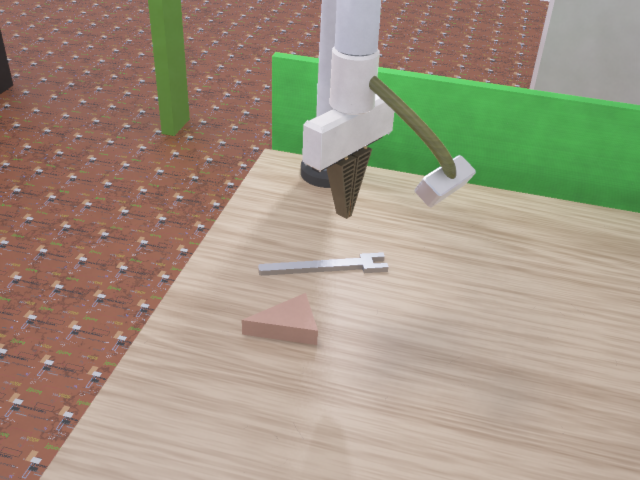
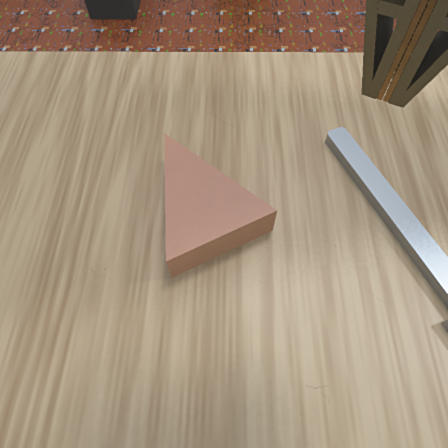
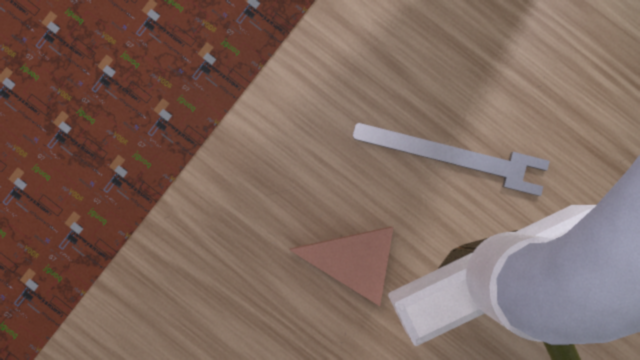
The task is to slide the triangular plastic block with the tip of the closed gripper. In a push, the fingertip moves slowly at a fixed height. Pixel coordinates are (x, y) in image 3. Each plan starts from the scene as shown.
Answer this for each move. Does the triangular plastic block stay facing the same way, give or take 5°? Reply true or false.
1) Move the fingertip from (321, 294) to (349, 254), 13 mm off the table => false
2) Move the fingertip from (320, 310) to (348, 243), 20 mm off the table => false
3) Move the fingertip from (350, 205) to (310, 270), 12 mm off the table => false
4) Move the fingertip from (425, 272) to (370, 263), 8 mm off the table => true
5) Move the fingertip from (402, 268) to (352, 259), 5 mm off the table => true
